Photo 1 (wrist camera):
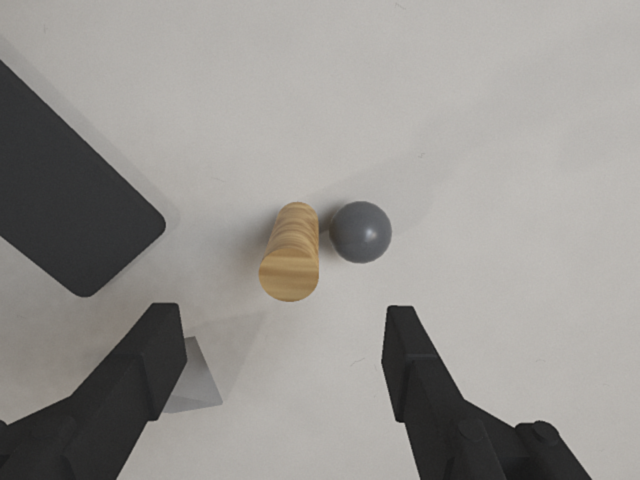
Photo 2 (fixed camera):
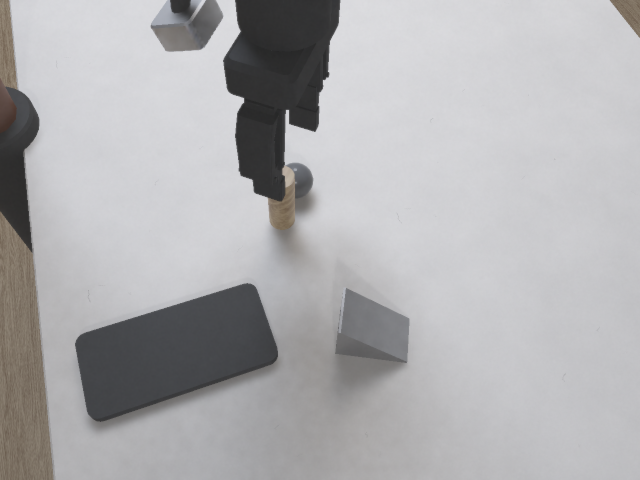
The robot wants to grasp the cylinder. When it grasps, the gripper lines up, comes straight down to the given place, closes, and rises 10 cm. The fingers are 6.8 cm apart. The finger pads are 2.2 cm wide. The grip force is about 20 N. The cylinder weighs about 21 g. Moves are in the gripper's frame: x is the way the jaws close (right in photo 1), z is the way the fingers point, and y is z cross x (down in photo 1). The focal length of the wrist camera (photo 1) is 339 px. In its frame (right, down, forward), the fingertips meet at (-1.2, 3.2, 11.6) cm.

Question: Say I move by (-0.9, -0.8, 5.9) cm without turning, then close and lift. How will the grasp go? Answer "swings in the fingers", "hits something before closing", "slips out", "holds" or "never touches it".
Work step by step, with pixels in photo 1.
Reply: Open fingertips: (207, 244) and (345, 246)
Their height above the table: 4.1 cm
Way in: clear.
The fingers overlap it by 2.9 cm from their tips.
Width at the pads: 2.6 cm
Once gripped, the pads press on it head-on.
Weight: about 21 g
Center of mass: (294, 243), 0.2 cm horizontally from the middle of where it's gripped
The pads can hold that.
Answer: holds
